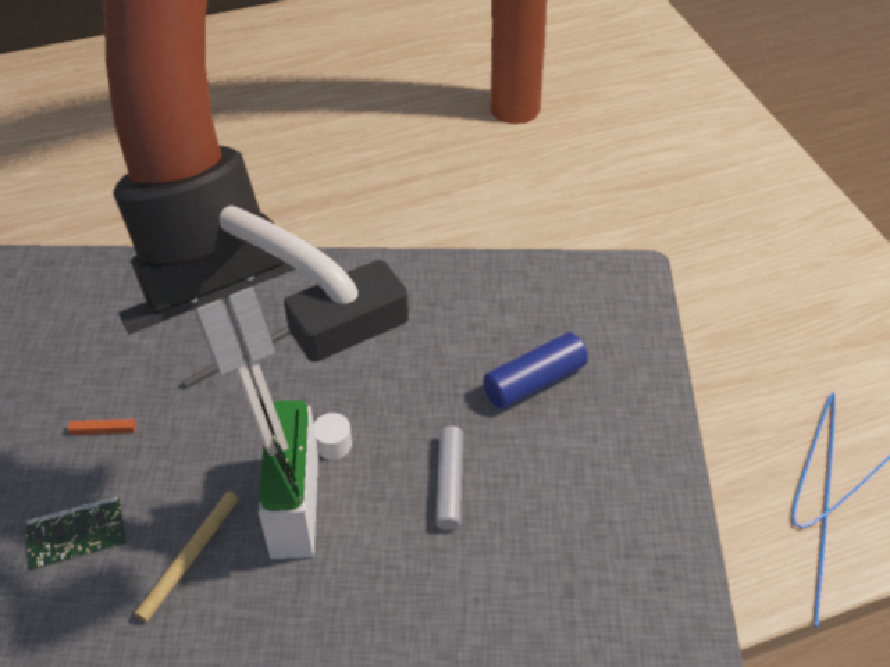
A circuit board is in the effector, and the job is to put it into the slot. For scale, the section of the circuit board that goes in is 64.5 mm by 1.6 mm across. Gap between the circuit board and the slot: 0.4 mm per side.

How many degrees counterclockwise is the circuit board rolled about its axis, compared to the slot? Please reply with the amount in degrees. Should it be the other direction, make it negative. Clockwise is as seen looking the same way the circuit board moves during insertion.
26

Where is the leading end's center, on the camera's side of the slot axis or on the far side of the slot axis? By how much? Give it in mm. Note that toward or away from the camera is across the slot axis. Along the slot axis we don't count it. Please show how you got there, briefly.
Leading end at (281, 467), slot at (294, 448)
Gap along the axis ≈ 2.7 mm
Pushed straight in, it lands at (281, 469)
Its miss has a component of 17.6 px towards the camera
Scale that way ≈ 1.25 px/mm
Offset = 17.6 / 1.25 = 14.1 mm
Answer: camera's side, 14.1 mm

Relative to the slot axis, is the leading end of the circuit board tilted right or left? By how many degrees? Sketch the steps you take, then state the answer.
Leading end at (281, 467)
30 mm back along its center line: (274, 440)
If it were straight, that would be at (275, 440)
The difference has a component of 1.6 px left
At about 1.62 px/mm, that's 1.6 / 1.62 = 1.0 mm
Its rear end leans asin(1.0 / 30) = 2° that way, so its leading end points right
Answer: right, 2°

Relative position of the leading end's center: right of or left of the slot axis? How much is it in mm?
left, 10.9 mm
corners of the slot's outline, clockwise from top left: (295, 409), (299, 409), (293, 490), (290, 490)
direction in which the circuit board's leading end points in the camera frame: [0.03, 0.65, 0.76]
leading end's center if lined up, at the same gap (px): (294, 446)
